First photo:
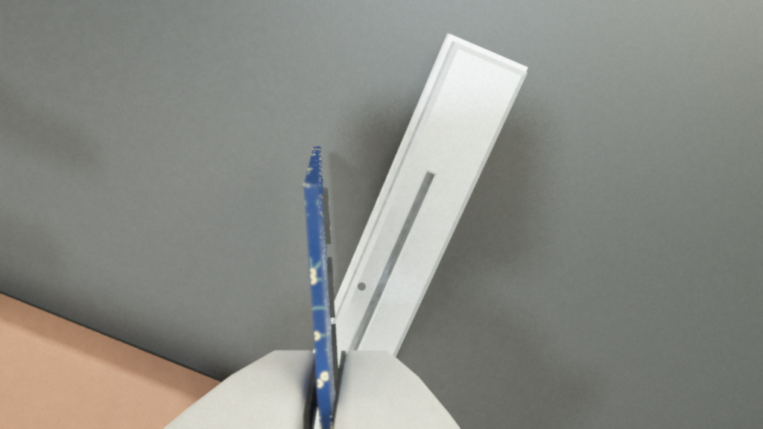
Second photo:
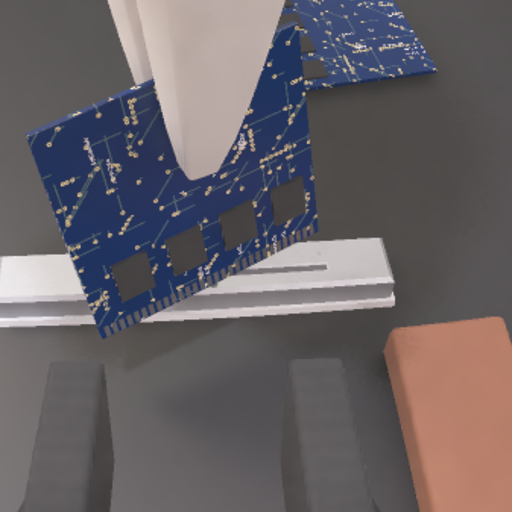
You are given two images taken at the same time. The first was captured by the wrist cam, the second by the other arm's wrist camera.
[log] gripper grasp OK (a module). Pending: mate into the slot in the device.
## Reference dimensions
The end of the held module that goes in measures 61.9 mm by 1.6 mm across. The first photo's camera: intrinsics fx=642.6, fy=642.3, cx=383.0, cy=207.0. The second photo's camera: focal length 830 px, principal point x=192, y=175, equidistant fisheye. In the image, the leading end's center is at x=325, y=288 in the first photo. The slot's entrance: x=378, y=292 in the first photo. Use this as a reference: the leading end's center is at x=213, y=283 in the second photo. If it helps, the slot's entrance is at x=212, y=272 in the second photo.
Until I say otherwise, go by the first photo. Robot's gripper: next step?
Tilt the module's tail end 4° left and 7° away from the camera, pivoting on its leading end. Turn it 24° clockwise, as seen from its tail end. Move the module 12.0 mm right and 4.1 mm away from the camera. Then guide it straight in.
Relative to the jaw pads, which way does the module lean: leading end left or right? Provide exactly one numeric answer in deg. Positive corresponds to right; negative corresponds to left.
-5
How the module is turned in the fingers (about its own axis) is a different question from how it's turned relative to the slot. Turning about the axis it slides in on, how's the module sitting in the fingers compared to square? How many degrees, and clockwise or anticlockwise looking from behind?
3 degrees anticlockwise
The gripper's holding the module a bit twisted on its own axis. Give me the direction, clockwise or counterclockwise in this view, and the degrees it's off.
Counterclockwise, 3°
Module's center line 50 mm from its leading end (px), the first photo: x=326, y=390
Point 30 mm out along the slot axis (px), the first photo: x=377, y=356
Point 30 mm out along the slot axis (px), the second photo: x=212, y=191
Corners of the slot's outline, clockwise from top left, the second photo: x=99, y=275, x=323, y=263, x=325, y=268, x=99, y=280
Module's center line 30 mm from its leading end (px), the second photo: x=193, y=193
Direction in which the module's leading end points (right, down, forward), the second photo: [0.16, 0.76, 0.63]
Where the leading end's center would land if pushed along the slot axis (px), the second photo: x=213, y=309
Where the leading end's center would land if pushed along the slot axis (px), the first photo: x=329, y=270
